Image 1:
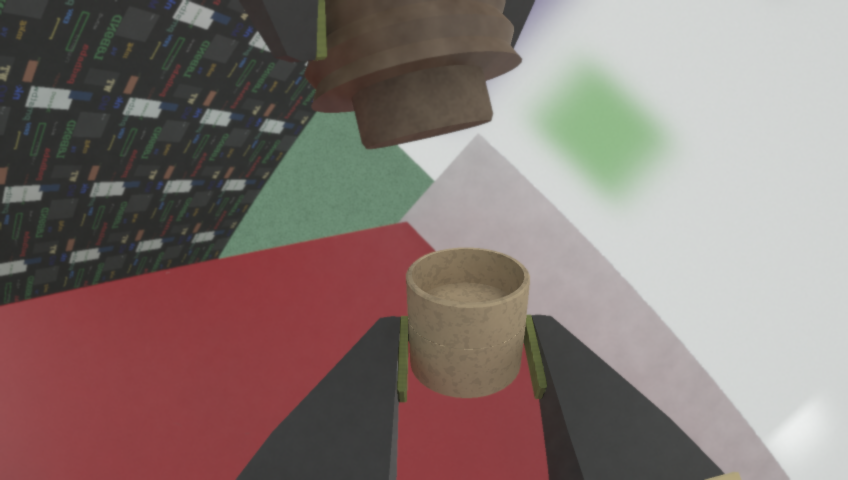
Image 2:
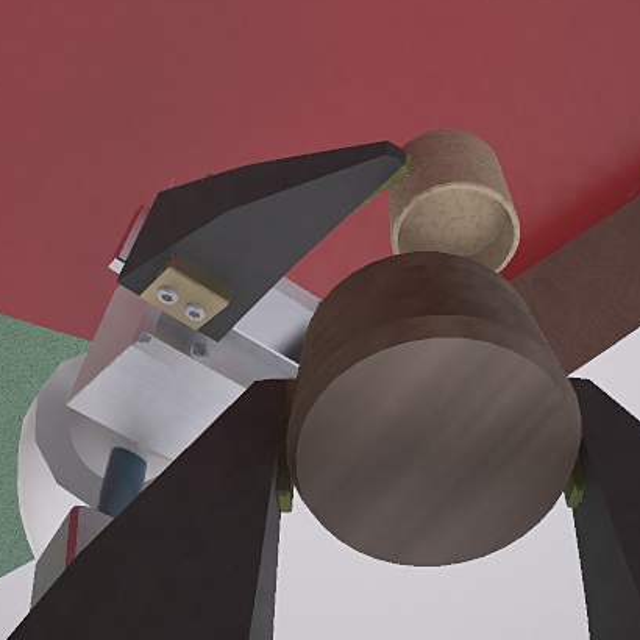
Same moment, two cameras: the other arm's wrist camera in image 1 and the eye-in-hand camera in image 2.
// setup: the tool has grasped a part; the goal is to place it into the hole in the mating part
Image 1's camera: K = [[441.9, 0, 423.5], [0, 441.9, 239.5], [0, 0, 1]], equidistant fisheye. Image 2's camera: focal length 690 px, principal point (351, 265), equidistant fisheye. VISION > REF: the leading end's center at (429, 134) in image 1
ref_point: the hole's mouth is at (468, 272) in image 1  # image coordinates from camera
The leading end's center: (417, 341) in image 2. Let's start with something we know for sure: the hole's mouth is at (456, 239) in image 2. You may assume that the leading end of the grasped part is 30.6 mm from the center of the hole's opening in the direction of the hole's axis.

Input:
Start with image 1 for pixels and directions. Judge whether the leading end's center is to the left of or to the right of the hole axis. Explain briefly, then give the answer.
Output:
Leading end at (429, 134), hole at (468, 272)
Gap along the axis ≈ 30.6 mm
Pushed straight in, it lands at (431, 288)
Its miss has a component of 36.1 px to the left
Scale that way ≈ 4.84 px/mm
Offset = 36.1 / 4.84 = 7.5 mm
=> Left
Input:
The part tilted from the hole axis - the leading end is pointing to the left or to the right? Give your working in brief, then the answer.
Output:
Leading end at (429, 134)
20 mm back along its center line: (403, 28)
If it were straight, that would be at (426, 20)
The difference has a component of 24.8 px to the left
At about 5.78 px/mm, that's 24.8 / 5.78 = 4.3 mm
Its tail end leans asin(4.3 / 20) = 12° that way, so its leading end points to the right
=> Right
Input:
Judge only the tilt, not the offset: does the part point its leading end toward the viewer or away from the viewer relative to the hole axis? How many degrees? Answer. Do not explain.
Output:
Toward, 13°
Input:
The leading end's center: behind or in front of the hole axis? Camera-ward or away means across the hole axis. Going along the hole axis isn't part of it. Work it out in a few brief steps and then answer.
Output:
Image 1: leading end at (429, 134), hole at (468, 272)
Image 2: leading end at (417, 341), hole at (456, 239)
Let g be the gap along the axis, d the offset away from image 1's camera, and s the offset to the right in image 1
s ≈ -7.5 mm
In image 1 it looks 23.8 mm out along the axis: 0.88 g + 0.47 d + 0.02 s = 23.8
In image 2 it looks -9.5 mm across the axis (right is positive): 0.85 d + 0.53 s = -9.5
Solving: g = 30.7 mm, d = -6.5 mm
=> In front
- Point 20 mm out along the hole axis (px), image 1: (469, 182)
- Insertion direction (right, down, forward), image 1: [0.02, 0.92, 0.40]
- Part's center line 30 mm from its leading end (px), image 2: (434, 441)
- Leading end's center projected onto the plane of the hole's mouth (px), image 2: (407, 236)
